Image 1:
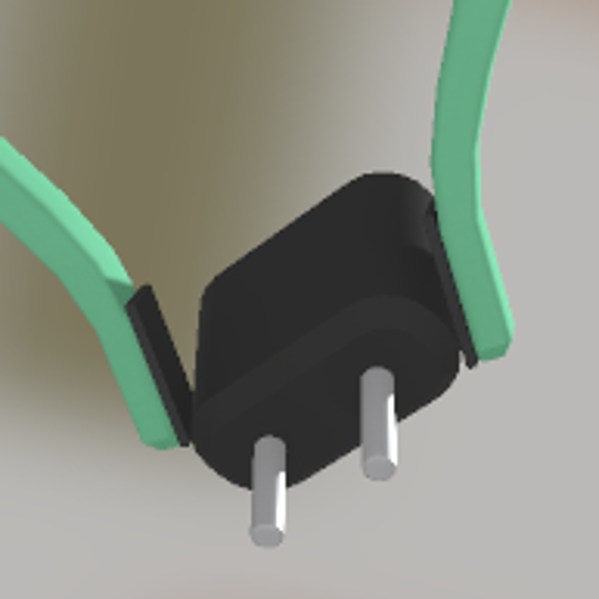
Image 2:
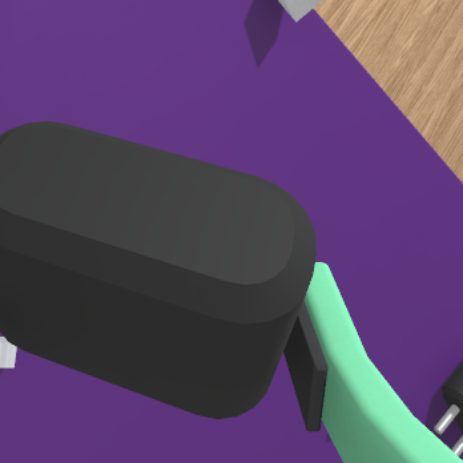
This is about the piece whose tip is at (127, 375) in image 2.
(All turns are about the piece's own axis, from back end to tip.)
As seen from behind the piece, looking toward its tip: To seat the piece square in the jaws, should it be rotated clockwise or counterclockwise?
Counterclockwise
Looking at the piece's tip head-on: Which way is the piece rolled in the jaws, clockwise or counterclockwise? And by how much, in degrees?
Counterclockwise, 20 deg
